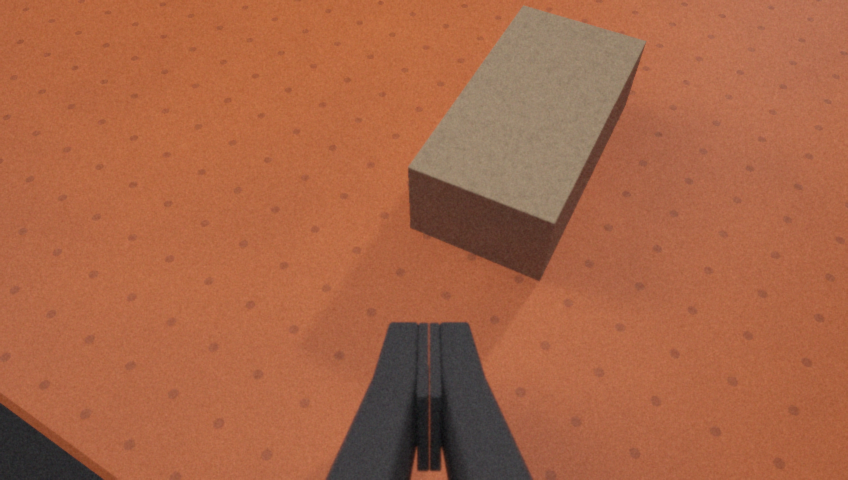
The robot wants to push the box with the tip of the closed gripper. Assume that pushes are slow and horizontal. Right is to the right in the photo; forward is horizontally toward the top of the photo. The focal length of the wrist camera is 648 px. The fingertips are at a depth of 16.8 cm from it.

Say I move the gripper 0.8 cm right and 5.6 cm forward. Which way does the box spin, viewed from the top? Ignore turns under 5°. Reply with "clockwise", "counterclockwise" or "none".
clockwise

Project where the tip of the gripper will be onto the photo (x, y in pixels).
[453, 190]

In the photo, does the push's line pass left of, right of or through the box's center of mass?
Left of it

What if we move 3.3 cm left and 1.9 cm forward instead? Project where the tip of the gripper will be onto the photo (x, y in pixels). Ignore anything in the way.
[308, 292]

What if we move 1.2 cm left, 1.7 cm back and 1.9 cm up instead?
[373, 389]

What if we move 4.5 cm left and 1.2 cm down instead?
[264, 375]

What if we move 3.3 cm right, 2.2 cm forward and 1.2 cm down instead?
[539, 305]
